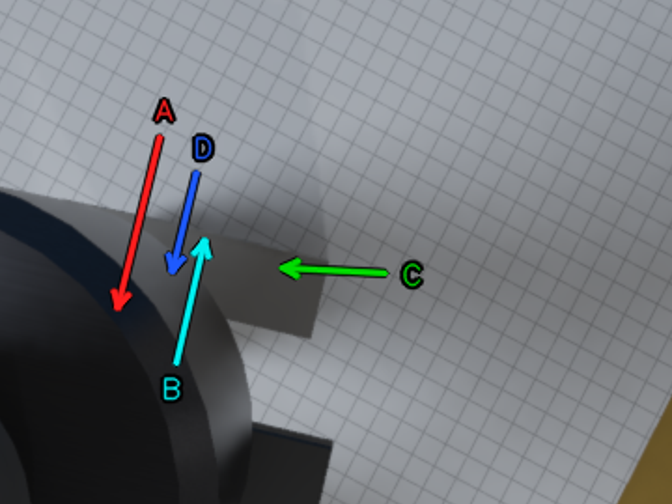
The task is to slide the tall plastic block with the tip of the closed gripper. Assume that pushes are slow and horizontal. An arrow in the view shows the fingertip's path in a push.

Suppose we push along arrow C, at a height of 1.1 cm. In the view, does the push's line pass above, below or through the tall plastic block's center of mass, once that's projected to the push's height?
Through it

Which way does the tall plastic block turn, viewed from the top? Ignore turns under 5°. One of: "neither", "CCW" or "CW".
neither
